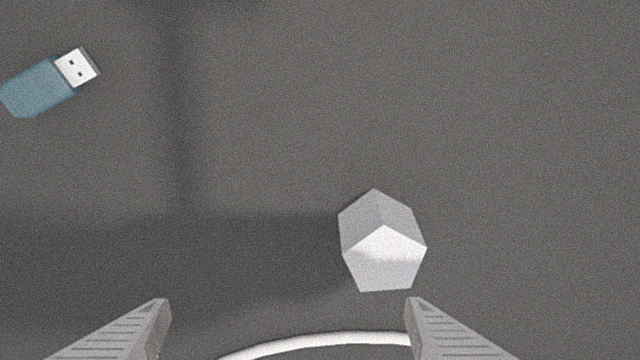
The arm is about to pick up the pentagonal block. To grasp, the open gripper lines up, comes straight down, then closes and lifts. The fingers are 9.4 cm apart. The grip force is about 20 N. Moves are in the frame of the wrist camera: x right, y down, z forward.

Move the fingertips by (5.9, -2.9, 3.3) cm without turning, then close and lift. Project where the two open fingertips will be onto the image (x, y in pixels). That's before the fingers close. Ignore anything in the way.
(317, 226) and (513, 225)

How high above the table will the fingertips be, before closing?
1.3 cm

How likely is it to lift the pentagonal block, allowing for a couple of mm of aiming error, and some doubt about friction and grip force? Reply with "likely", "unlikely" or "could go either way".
likely
